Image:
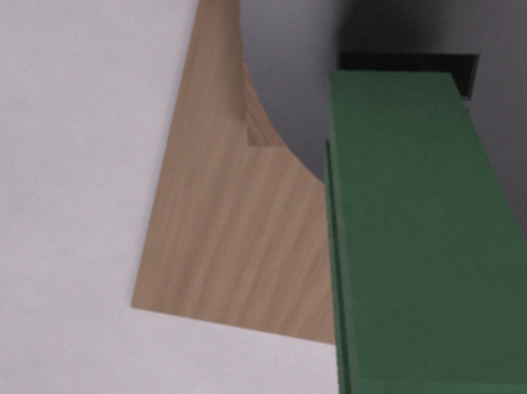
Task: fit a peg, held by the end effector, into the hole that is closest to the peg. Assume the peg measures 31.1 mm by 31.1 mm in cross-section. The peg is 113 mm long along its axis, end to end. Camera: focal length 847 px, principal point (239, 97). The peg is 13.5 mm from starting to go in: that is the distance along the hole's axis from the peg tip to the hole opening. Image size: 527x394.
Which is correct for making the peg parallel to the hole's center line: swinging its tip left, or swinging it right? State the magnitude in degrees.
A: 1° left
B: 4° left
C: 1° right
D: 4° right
D

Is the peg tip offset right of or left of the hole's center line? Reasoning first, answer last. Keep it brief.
Tip at (385, 125), hole at (401, 103)
Gap along the axis ≈ 13.5 mm
Pushed straight in, it lands at (382, 90)
Its miss has a component of 17.9 px left
Scale that way ≈ 3.66 px/mm
Offset = 17.9 / 3.66 = 4.9 mm
Final answer: Left

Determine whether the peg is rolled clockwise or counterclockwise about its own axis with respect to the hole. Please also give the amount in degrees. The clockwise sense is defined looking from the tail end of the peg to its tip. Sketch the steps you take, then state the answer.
Across its tip, its midline runs from (326, 124) to (444, 127)
Matched to the hole, that would run from (326, 125) to (444, 126)
So it's rolled about 1° clockwise
Final answer: Clockwise, 1°

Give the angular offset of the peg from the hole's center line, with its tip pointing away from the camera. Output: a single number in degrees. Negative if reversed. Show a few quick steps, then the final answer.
If it were straight, the peg would be seen about 46° from end-on
It's seen about 26° from end-on
Its tail end leans 46 - 26 = 20° towards the camera, so its tip points away from the camera
Final answer: 20

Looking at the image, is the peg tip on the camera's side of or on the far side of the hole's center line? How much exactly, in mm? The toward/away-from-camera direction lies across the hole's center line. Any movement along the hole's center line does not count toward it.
Camera's side, 5.4 mm
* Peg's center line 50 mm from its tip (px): (408, 228)
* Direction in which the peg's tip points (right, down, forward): [0.06, -0.40, 0.91]
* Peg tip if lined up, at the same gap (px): (404, 138)
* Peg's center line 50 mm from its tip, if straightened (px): (395, 285)
